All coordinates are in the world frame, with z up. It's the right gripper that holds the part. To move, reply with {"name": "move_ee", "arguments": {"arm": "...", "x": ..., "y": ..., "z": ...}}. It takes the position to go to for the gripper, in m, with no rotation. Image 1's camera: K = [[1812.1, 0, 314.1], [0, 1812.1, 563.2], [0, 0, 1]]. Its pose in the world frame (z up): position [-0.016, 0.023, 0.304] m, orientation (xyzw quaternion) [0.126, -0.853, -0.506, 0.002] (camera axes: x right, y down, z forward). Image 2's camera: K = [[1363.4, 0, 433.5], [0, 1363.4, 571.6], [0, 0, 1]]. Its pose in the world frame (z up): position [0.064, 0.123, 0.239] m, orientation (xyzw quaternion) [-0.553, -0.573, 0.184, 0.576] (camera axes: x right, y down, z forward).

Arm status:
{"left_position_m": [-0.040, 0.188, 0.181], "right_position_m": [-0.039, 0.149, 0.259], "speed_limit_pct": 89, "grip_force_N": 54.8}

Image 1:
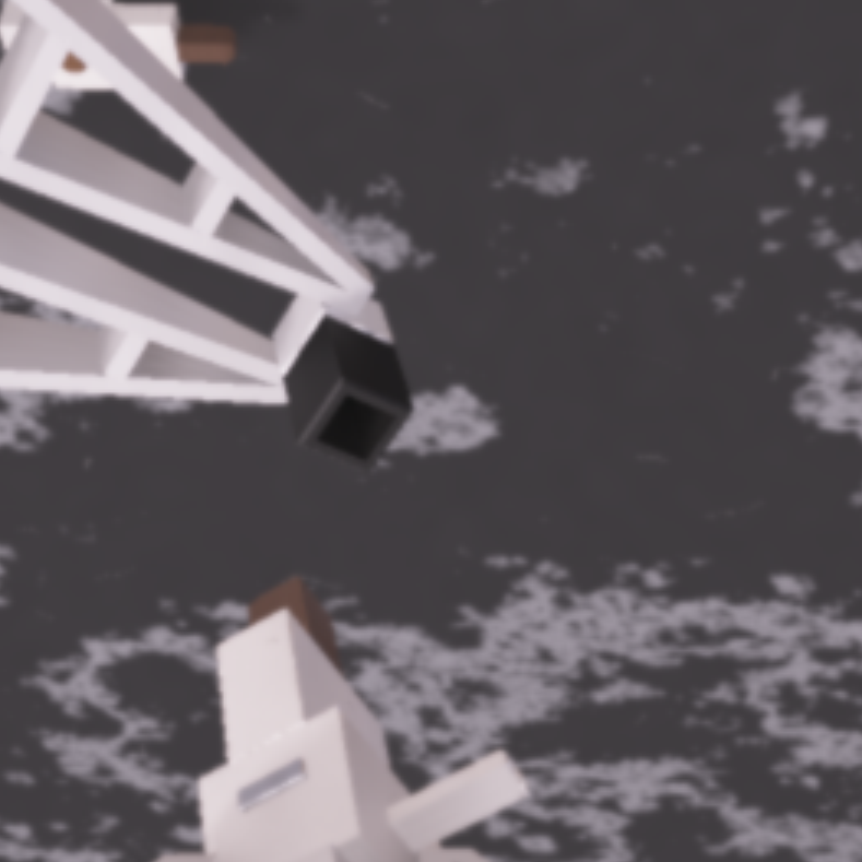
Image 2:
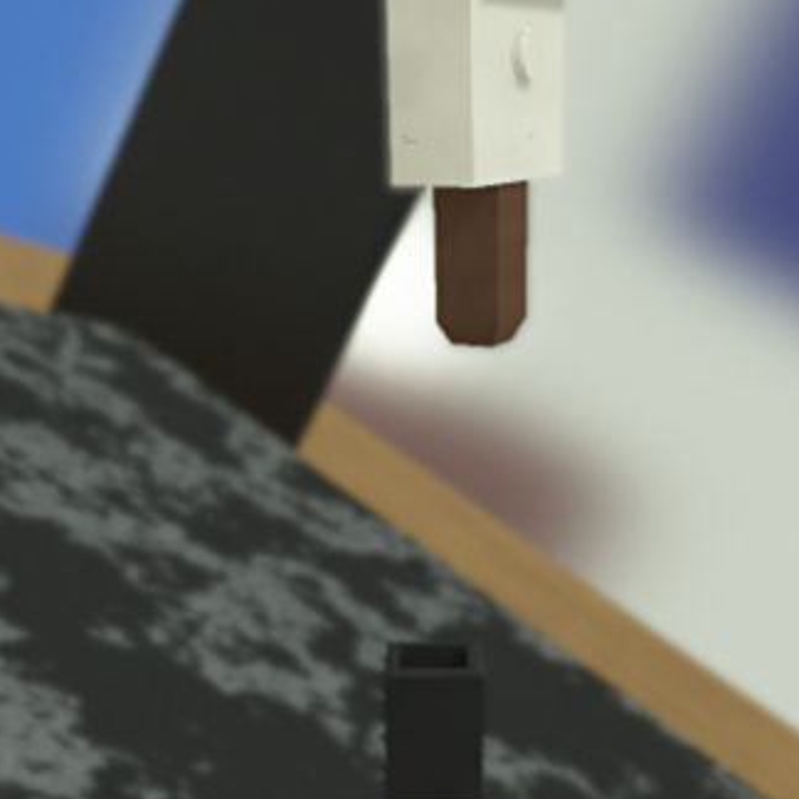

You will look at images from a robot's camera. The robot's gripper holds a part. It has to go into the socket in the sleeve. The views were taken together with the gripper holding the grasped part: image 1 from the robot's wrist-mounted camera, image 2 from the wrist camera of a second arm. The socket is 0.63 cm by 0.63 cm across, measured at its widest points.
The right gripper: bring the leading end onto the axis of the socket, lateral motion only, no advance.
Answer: {"name": "move_ee", "arguments": {"arm": "right", "x": -0.050, "y": 0.149, "z": 0.257}}
